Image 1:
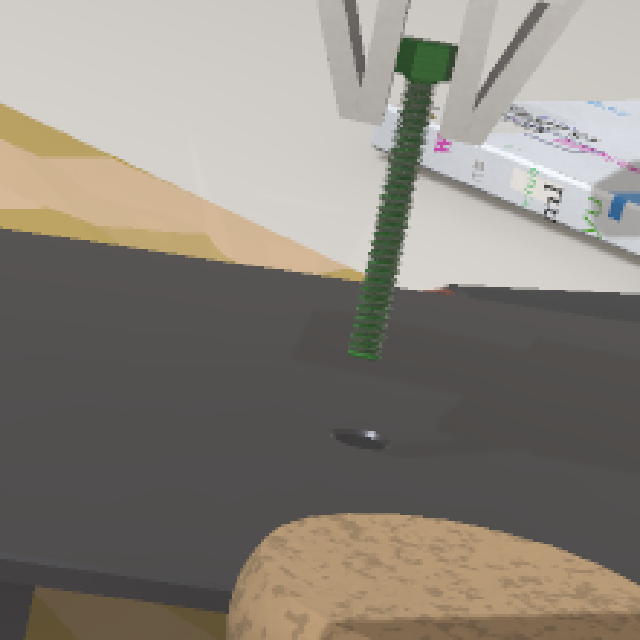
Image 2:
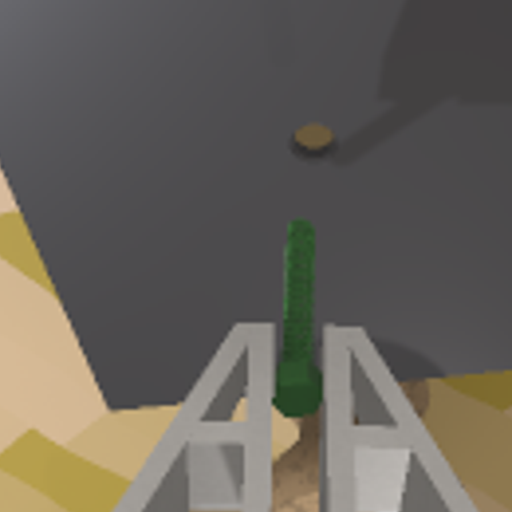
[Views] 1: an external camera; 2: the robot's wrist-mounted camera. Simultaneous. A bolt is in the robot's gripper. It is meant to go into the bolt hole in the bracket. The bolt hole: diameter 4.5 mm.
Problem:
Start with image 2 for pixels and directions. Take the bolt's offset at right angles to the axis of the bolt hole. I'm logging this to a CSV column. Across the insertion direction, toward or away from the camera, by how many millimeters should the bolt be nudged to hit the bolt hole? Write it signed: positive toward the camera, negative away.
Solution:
4.6
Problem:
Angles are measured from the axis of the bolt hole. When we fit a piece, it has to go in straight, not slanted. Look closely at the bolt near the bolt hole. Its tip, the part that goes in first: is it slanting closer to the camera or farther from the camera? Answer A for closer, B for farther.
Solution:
B
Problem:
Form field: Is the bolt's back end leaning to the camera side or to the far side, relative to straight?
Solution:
The back end leans 7° to the camera side.
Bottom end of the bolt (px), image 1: [364, 356]
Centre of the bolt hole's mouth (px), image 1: [360, 438]
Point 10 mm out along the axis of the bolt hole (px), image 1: [385, 327]
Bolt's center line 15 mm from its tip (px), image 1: [400, 179]
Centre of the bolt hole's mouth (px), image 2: [314, 143]
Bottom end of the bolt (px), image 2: [300, 228]
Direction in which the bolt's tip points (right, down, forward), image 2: [0.02, -0.69, 0.73]
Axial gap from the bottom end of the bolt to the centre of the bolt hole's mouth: 8.4 mm
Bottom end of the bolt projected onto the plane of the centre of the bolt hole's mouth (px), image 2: [301, 176]
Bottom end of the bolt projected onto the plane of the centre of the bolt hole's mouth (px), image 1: [343, 451]
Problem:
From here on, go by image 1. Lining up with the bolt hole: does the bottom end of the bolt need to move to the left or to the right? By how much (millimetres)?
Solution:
Right, 1.2 mm
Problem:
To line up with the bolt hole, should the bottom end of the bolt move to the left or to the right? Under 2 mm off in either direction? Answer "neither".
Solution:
neither
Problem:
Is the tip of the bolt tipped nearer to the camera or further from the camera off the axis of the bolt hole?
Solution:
Nearer
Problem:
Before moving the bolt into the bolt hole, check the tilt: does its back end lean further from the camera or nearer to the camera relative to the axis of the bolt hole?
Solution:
Further
